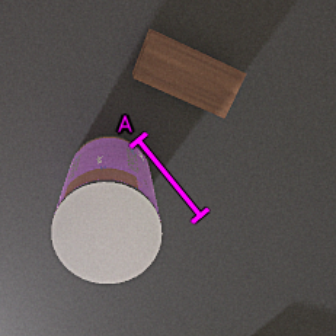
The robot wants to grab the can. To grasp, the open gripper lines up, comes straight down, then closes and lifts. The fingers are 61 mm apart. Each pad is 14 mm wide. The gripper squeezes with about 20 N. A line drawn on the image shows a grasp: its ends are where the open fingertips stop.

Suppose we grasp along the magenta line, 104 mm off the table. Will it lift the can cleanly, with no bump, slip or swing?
No.
